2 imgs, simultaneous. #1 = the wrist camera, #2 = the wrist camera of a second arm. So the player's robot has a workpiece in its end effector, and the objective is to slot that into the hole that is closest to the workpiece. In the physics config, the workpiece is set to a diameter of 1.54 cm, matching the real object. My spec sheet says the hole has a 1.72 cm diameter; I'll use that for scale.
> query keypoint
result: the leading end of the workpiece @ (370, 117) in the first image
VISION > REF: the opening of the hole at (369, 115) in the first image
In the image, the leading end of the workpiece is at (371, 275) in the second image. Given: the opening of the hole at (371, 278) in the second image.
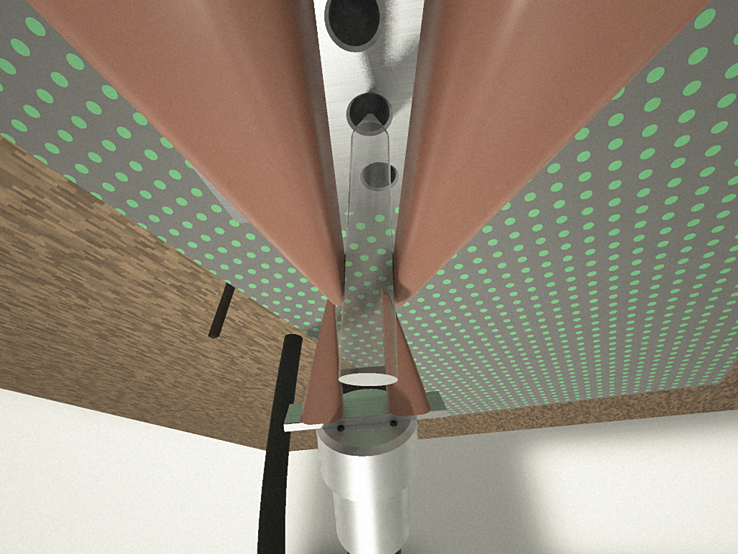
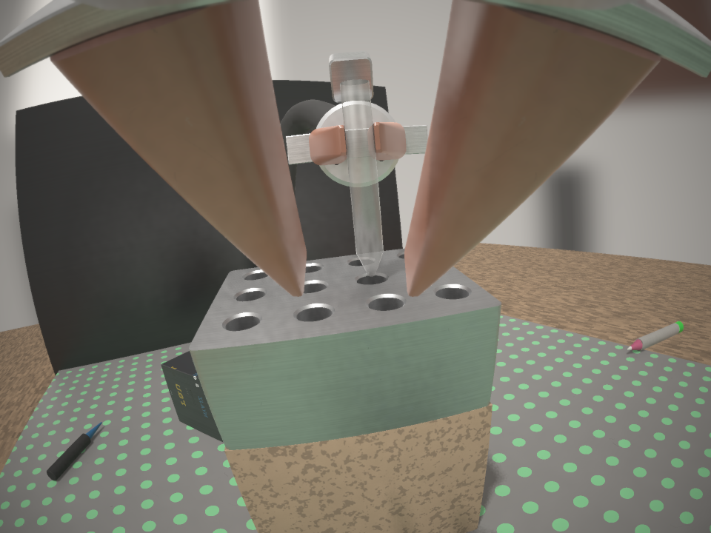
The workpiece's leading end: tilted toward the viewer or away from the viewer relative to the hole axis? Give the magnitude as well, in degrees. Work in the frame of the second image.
away, 0.2°
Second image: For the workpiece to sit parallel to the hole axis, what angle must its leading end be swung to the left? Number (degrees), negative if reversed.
0.4
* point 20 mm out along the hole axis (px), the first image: (369, 147)
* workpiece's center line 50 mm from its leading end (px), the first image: (369, 208)
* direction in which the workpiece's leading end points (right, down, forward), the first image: [0.01, -0.87, 0.49]
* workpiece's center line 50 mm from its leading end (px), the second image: (364, 188)
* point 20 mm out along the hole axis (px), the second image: (368, 244)
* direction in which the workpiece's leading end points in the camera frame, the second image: [0.09, 0.95, 0.31]
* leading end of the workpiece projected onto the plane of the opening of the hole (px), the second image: (372, 278)
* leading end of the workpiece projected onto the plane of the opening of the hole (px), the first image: (370, 115)
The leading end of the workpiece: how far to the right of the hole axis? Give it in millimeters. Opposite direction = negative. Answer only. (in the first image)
0.3
